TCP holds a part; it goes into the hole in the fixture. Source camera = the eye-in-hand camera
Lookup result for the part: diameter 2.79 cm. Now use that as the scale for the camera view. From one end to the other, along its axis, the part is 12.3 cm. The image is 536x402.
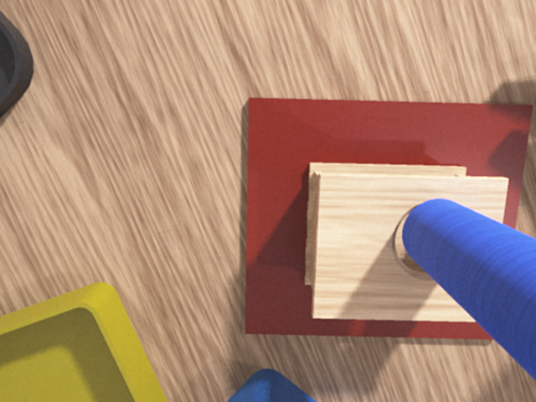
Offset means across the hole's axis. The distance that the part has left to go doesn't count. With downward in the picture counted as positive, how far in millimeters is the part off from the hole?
-4.3 mm
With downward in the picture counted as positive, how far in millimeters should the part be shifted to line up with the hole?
+4.3 mm
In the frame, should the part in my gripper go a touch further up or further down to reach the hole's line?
down
